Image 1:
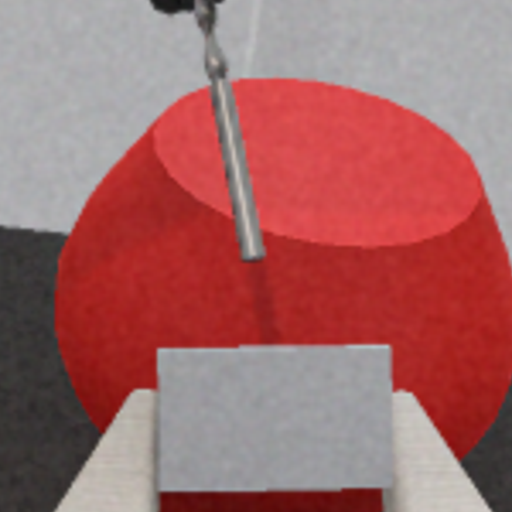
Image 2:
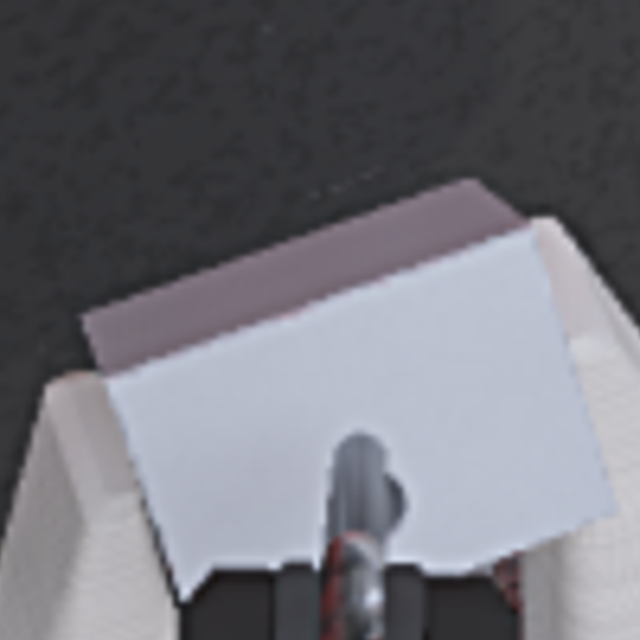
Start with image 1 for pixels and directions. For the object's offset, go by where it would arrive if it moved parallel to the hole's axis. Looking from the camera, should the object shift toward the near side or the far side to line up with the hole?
Near side
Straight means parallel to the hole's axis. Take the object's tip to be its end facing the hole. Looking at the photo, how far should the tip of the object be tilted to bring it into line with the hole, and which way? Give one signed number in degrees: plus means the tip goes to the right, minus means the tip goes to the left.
-9.7°
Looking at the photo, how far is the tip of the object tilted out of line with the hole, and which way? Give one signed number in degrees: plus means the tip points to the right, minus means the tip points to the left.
9.7°
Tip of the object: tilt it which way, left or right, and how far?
9.7° to the left
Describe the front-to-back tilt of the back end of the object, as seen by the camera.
Leaning away from the camera
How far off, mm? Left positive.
1.0 mm
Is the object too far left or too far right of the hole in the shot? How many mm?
Left, 1.0 mm
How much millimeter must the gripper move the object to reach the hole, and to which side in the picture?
1.0 mm to the right
